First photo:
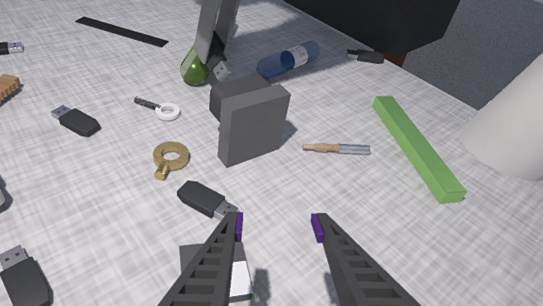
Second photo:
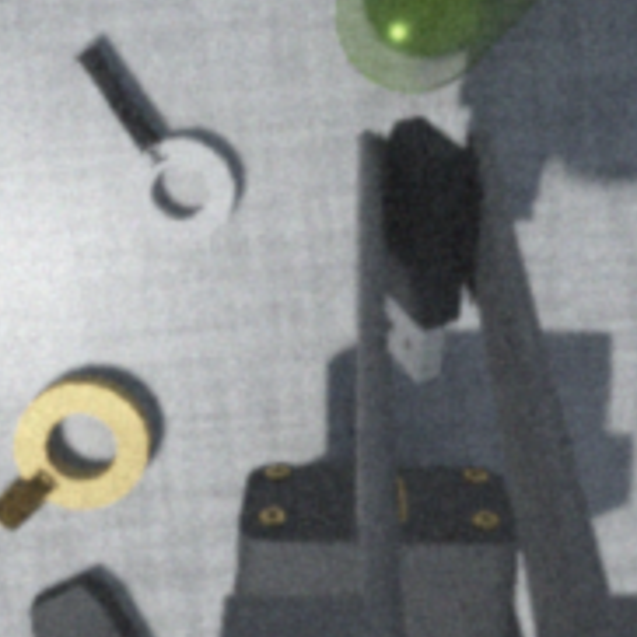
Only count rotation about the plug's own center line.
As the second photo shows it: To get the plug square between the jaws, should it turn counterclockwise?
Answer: No

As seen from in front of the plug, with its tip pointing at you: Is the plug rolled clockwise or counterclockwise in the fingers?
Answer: Clockwise

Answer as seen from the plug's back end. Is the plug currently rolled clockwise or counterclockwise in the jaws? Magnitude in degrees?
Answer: 29° counterclockwise
